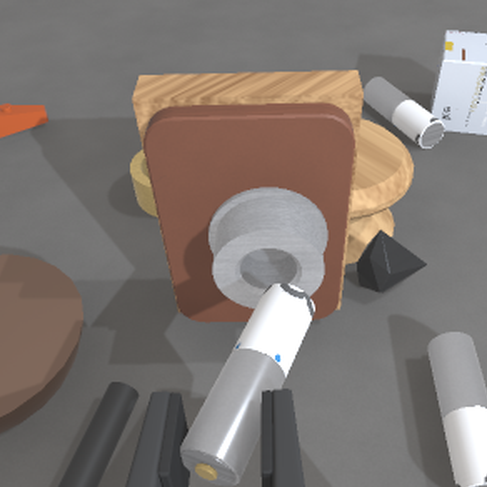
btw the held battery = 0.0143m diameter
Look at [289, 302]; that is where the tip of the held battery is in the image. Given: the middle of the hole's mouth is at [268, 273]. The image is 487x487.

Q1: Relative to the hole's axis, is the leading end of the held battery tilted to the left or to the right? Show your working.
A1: Leading end at [289, 302]
50 mm back along its center line: [207, 468]
If it were straight, that would be at [297, 484]
The difference has a component of 90.3 px to the left
At about 4.86 px/mm, that's 90.3 / 4.86 = 18.6 mm
Its tail end leans asin(18.6 / 50) = 22° that way, so its leading end points to the right
Final answer: Right
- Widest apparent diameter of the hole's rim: 57 px
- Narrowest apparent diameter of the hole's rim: 40 px
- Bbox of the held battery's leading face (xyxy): [264, 282, 315, 321]
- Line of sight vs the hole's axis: 45°
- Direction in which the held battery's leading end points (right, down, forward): [0.36, -0.69, 0.63]
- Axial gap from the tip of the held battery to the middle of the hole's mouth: 11.6 mm
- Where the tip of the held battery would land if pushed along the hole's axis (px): [288, 271]
